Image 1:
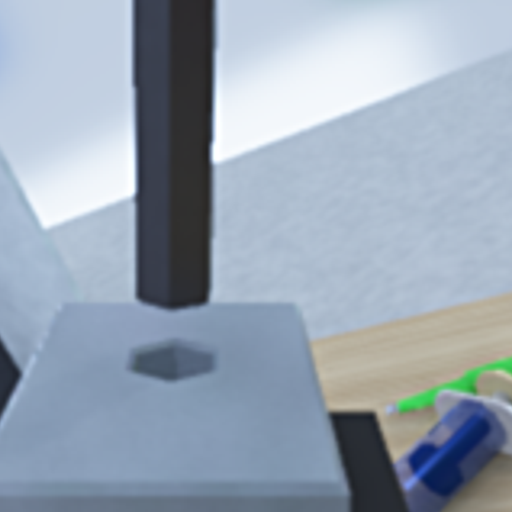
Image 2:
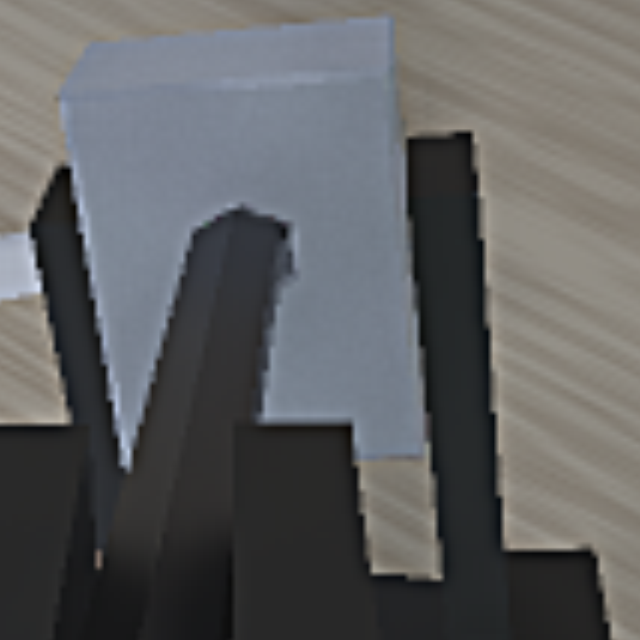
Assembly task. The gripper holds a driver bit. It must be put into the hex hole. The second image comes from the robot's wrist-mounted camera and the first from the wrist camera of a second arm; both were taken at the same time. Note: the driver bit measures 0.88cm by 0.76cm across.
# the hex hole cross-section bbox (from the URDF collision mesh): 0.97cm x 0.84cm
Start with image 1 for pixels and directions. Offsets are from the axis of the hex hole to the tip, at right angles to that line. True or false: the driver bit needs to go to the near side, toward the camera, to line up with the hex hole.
True
